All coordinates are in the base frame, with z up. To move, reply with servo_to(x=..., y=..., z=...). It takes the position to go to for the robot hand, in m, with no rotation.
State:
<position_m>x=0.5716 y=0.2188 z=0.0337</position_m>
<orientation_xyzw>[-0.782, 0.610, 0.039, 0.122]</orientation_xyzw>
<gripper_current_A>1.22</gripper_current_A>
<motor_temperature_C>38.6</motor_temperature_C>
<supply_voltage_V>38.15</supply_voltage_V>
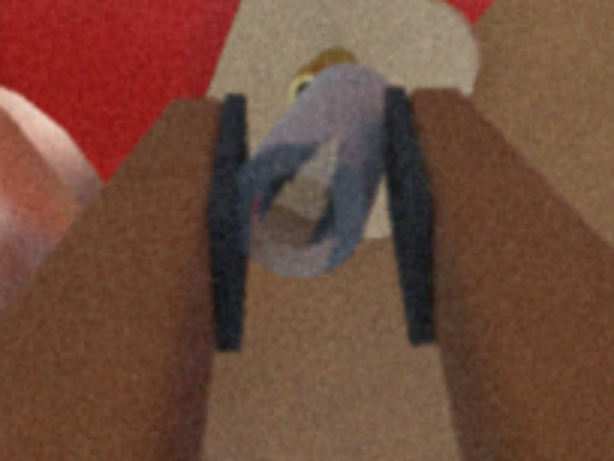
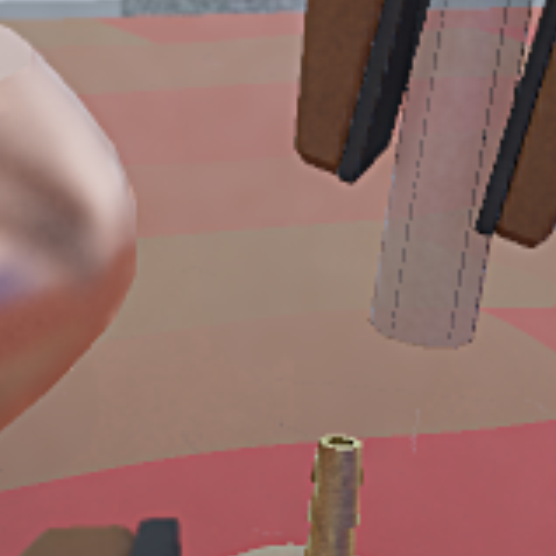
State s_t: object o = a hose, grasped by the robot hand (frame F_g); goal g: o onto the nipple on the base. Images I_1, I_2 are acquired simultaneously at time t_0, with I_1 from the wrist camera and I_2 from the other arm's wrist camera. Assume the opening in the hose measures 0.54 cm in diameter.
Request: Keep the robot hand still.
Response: servo_to(x=0.5716, y=0.2188, z=0.0337)
